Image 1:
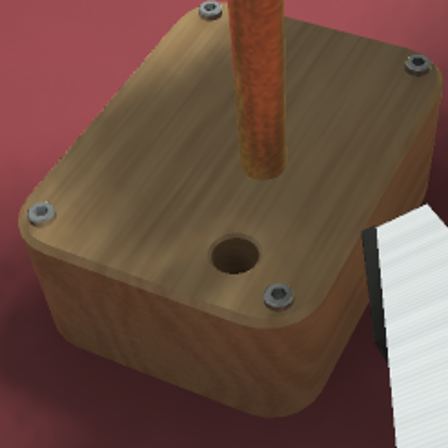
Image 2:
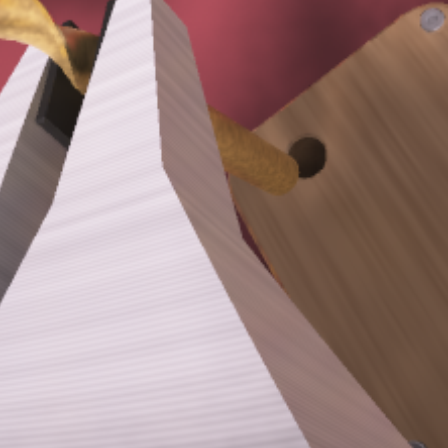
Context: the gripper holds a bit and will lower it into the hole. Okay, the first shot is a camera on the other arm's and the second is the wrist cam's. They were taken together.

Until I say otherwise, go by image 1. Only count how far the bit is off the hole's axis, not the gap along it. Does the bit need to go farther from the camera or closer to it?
Closer to the camera, by 4.5 mm.

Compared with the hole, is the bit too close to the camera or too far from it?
Too far

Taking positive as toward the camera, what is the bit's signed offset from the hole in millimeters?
-4.5 mm

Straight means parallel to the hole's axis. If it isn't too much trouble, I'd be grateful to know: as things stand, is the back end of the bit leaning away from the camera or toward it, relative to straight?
Toward

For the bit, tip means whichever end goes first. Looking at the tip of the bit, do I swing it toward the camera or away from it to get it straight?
Toward

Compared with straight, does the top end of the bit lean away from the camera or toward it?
toward

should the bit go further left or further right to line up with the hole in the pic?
further left
